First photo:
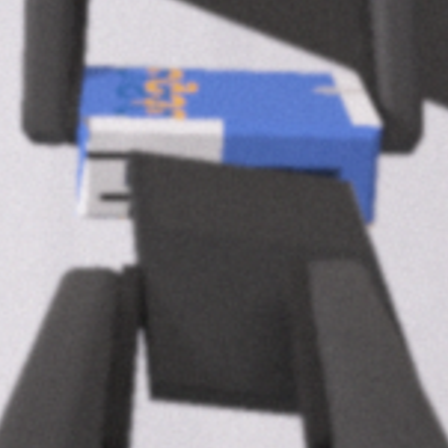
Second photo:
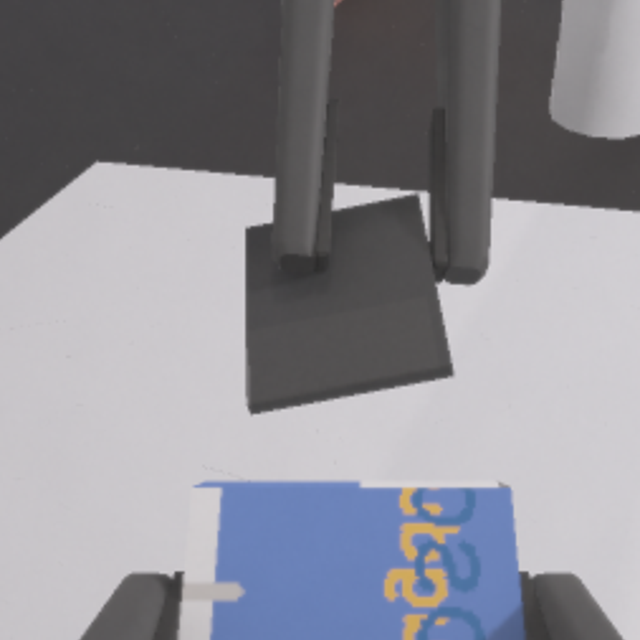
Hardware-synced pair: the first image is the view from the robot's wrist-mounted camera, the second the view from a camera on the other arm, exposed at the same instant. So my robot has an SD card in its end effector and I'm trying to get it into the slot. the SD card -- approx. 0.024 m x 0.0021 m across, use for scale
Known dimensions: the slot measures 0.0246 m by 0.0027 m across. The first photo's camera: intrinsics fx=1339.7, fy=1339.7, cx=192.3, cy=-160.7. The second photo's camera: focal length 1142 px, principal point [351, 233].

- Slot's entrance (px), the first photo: [233, 176]
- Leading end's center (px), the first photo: [240, 172]
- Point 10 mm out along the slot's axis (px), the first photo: [239, 214]
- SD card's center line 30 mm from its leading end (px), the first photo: [288, 390]
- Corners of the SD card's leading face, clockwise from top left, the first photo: [130, 147], [351, 179], [345, 195], [125, 164]
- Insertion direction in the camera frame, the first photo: [-0.04, -0.16, 0.99]
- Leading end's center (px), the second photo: [350, 391]
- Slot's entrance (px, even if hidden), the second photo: [347, 500]
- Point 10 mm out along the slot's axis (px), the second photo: [347, 420]
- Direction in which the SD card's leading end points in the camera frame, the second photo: [0.08, 0.64, -0.77]
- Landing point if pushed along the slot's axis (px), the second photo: [350, 480]
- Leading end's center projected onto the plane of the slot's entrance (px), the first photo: [232, 132]

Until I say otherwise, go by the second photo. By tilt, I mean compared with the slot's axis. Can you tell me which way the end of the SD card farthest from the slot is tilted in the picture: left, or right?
Left

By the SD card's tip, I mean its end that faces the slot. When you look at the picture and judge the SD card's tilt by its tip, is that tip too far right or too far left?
The tip is too far right.

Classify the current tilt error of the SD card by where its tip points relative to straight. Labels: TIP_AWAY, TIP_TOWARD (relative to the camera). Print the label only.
TIP_TOWARD

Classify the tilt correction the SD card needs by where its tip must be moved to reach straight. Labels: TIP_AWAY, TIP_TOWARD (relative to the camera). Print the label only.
TIP_AWAY

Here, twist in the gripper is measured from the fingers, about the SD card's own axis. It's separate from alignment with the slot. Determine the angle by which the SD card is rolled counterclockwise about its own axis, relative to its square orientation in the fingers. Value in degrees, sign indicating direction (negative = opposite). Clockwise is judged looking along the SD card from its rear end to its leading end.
-15.6

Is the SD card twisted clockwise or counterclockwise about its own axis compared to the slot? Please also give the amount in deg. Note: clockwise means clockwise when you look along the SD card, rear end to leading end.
Clockwise, 10.4°

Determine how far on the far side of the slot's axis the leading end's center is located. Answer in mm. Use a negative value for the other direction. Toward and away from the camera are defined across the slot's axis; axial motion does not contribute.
-5.2

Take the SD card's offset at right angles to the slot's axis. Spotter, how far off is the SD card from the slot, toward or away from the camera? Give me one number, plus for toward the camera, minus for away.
+5.2 mm
